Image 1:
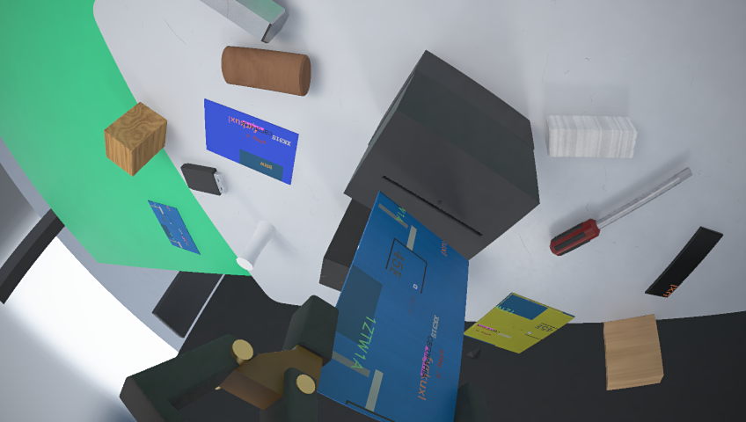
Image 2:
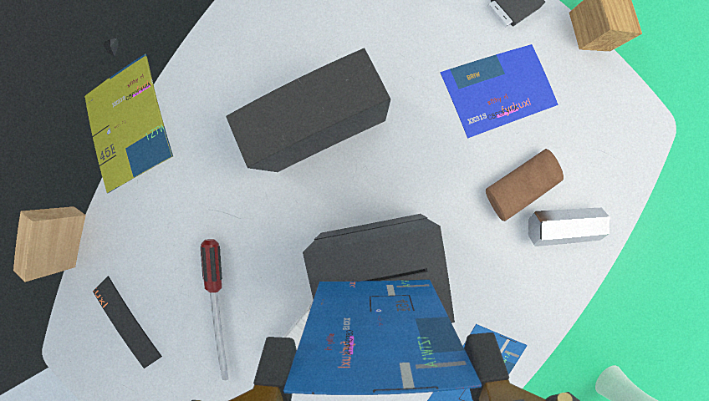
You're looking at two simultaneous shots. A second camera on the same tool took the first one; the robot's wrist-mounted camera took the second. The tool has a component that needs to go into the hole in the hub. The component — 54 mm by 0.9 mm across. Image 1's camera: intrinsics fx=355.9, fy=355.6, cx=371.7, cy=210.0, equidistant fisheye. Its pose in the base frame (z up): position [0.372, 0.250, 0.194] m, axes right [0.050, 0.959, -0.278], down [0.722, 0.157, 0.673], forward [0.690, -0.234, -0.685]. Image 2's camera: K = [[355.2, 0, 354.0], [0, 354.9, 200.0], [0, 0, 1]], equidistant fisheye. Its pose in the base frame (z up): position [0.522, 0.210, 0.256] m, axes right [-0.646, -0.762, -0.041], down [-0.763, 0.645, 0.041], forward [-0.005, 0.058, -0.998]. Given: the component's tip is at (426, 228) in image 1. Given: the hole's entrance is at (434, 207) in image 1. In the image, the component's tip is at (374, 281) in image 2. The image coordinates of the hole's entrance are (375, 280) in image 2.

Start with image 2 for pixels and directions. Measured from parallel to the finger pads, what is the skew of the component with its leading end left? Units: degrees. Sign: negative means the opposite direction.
1
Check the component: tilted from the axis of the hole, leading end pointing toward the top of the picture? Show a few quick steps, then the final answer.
Leading end at (374, 281)
50 mm back along its center line: (378, 331)
If it were straight, that would be at (376, 319)
The difference has a component of 12.3 px toward the bottom of the picture
At about 2.56 px/mm, that's 12.3 / 2.56 = 4.8 mm
Its back end leans asin(4.8 / 50) = 6° that way, so its leading end points toward the top of the picture
Final answer: yes
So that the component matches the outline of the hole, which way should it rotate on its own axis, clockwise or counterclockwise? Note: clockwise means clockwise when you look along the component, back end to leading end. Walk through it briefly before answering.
Across its leading end, its midline runs from (322, 282) to (426, 280)
Matched to the hole, that would run from (323, 290) to (426, 271)
So it's rolled about 10° clockwise
Final answer: counterclockwise
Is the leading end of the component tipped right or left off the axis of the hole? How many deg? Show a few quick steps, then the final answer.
Leading end at (374, 281)
50 mm back along its center line: (378, 331)
If it were straight, that would be at (376, 319)
The difference has a component of 2.3 px right
At about 2.83 px/mm, that's 2.3 / 2.83 = 0.8 mm
Its back end leans asin(0.8 / 50) = 1° that way, so its leading end points left
Final answer: 1° left
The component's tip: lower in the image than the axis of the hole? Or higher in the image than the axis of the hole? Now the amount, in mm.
2.5 mm higher
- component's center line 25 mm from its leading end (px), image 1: (419, 270)
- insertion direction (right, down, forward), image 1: [0.28, -0.67, 0.69]
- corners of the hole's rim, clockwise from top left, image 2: (325, 287), (424, 269), (425, 271), (325, 290)
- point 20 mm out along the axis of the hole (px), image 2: (375, 291)
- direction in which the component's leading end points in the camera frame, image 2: [0.02, -0.14, 0.99]
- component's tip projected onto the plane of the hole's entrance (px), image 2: (374, 275)
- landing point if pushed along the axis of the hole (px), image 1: (431, 210)
